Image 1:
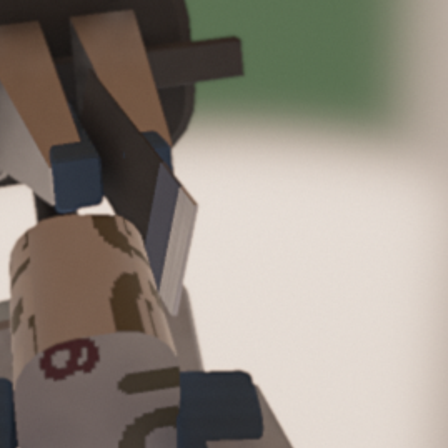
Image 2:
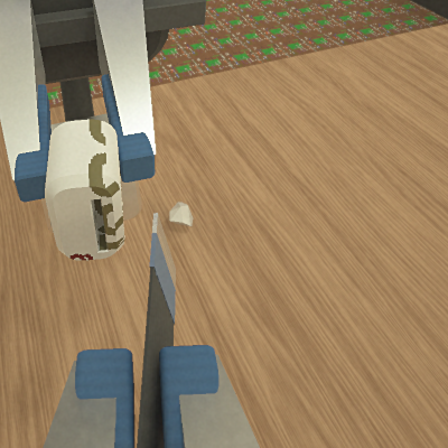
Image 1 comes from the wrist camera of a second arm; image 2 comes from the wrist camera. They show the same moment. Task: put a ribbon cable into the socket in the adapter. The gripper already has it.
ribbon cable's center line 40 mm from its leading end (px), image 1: (86, 113)
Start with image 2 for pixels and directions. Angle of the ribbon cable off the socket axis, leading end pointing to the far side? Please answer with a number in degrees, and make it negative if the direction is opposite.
+4
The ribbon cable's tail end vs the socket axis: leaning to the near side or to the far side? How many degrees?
near side, 4°
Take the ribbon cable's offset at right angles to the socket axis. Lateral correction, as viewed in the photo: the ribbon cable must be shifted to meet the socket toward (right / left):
Left
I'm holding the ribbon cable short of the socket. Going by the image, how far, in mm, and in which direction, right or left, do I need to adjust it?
12.3 mm, left
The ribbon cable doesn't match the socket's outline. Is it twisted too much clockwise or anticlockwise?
anticlockwise
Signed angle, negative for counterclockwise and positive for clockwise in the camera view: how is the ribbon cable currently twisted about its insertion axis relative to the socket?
-12°
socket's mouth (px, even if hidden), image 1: (98, 294)
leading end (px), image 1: (185, 261)
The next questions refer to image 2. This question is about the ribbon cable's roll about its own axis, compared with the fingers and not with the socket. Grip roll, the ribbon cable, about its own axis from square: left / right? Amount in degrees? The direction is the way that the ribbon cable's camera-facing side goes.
left, 12°
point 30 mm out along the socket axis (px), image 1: (67, 137)
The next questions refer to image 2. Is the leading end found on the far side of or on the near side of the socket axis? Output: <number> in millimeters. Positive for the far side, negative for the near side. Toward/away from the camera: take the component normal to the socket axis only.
-4.3
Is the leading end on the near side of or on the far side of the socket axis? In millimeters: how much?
near side, 4.3 mm
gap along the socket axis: 7.3 mm
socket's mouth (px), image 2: (99, 227)
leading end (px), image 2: (165, 242)
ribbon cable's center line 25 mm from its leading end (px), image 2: (157, 407)
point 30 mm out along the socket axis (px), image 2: (102, 413)
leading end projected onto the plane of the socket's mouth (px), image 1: (202, 309)
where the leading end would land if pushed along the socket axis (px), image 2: (160, 208)
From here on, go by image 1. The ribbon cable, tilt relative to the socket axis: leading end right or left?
right
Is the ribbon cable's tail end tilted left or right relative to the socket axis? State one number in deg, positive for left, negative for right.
+11
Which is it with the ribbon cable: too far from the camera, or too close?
Too far from the camera, 6.8 mm.
